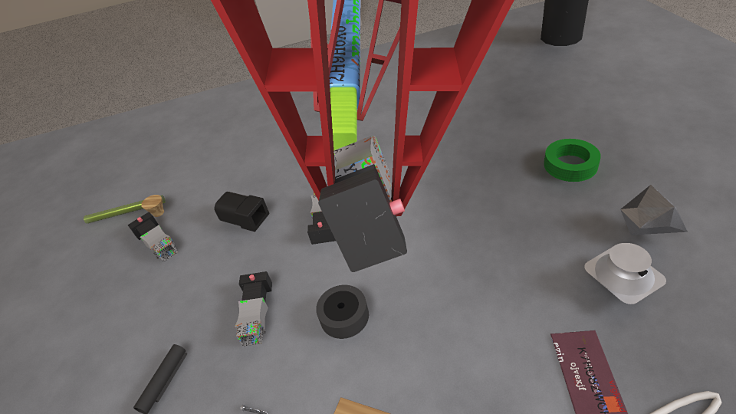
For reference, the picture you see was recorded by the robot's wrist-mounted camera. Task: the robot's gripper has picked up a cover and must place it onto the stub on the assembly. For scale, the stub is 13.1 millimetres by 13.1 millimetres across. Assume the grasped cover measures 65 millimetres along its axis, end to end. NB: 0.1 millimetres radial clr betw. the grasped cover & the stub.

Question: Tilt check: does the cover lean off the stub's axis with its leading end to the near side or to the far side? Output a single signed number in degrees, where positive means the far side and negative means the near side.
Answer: +27

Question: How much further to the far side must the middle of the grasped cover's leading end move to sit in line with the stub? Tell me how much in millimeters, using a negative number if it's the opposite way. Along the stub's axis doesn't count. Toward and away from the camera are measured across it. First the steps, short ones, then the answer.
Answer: Leading end at (362, 161), stub at (341, 144)
Gap along the axis ≈ 10.9 mm
Pushed straight on, it lands at (362, 143)
Its miss has a component of 0.8 px to the near side
Scale that way ≈ 1.68 px/mm
Offset = 0.8 / 1.68 = 0.5 mm
Final answer: +0.5

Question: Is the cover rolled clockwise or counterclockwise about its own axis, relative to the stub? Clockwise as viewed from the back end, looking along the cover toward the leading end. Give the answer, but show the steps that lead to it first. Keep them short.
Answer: Across its leading end, its midline runs from (343, 168) to (382, 153)
Matched to the stub, that would run from (341, 161) to (383, 161)
So it's rolled about 22° counterclockwise
Final answer: counterclockwise

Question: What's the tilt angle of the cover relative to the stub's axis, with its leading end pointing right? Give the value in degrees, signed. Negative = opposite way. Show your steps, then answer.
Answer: Leading end at (362, 161)
50 mm back along its center line: (363, 208)
If it were straight, that would be at (363, 260)
The difference has a component of 1.7 px left
At about 2.9 px/mm, that's 1.7 / 2.9 = 0.6 mm
Its back end leans asin(0.6 / 50) = 1° that way, so its leading end points right
Final answer: +1

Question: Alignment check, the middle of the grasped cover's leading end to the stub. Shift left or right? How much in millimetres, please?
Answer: left, 9.3 mm

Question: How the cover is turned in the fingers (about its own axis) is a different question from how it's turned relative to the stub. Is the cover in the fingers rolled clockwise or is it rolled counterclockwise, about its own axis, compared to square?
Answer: counterclockwise

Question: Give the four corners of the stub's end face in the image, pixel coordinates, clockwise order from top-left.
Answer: (325, 132), (356, 132), (356, 154), (327, 154)

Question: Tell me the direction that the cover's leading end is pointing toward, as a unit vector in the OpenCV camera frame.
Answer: [-0.01, -0.40, 0.92]

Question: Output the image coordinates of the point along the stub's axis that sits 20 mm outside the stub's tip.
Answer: (340, 177)
